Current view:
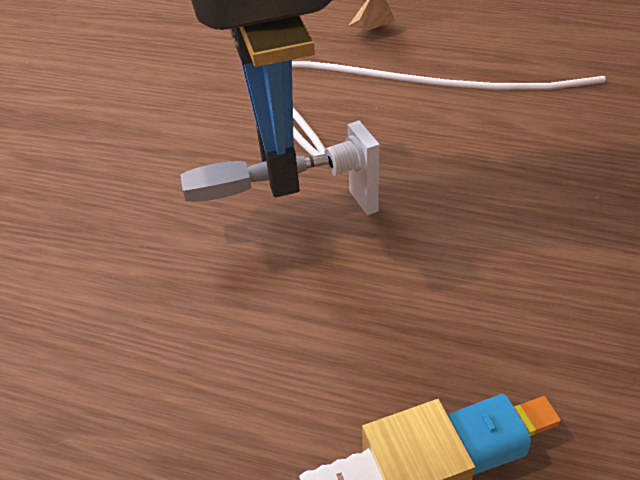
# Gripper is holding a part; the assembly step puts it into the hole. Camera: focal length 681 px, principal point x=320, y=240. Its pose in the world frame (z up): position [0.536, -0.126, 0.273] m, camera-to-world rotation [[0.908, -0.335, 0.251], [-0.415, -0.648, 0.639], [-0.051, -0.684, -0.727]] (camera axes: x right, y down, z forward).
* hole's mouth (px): x=330, y=162
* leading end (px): x=327, y=158
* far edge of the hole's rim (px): x=328, y=162
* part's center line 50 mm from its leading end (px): x=235, y=177
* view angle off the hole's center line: 72°
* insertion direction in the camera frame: [0.91, -0.33, 0.25]
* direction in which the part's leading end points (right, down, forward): [0.97, -0.21, 0.12]
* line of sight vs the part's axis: 81°
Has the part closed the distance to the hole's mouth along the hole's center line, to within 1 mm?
yes
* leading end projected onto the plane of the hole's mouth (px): x=328, y=158
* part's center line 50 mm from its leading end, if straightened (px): x=239, y=188
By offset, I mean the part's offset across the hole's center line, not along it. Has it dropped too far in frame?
No
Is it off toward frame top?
Yes
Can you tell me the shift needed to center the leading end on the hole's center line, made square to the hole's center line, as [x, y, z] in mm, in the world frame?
[0.0, -2.2, -1.0]
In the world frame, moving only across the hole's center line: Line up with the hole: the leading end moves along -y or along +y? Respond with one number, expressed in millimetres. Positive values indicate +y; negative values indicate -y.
-2.2
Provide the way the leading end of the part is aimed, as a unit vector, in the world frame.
[0.98, -0.19, 0.00]
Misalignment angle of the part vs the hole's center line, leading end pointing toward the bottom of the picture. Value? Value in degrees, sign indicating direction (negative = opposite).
7
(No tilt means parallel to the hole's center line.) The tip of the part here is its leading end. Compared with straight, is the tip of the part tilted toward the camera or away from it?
The tip is tilted 8° toward the camera.
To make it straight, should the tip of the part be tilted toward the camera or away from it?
The tip should be tilted 8° away from the camera.
